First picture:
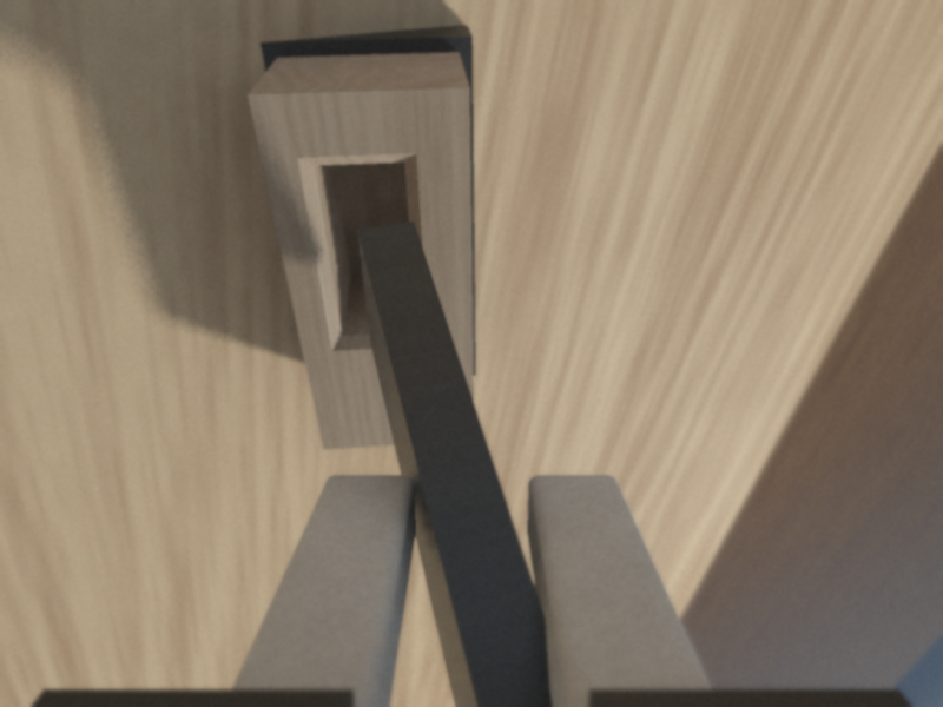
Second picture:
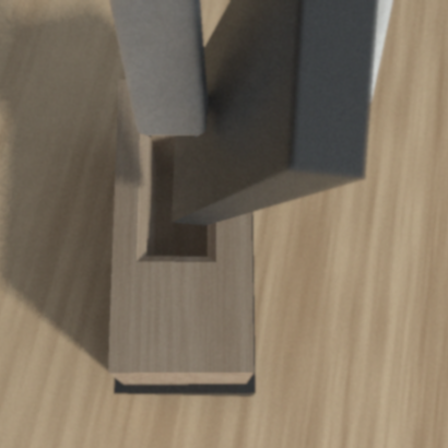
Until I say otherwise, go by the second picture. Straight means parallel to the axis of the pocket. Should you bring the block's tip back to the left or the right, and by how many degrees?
The right, 10°
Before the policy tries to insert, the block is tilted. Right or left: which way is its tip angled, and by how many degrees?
Left, 10 degrees
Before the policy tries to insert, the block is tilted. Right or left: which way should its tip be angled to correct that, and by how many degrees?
Right, 10 degrees
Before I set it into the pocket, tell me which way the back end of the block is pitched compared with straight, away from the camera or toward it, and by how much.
Toward the camera by 18°
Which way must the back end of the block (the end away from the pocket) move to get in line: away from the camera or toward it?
Away from the camera
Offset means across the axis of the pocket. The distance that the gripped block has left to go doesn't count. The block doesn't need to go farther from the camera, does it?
No, it doesn't.
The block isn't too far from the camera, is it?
Yes, it is.
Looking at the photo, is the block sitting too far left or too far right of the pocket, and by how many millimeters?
Too far right, 3.8 mm
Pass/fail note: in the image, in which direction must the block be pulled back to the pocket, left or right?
Left
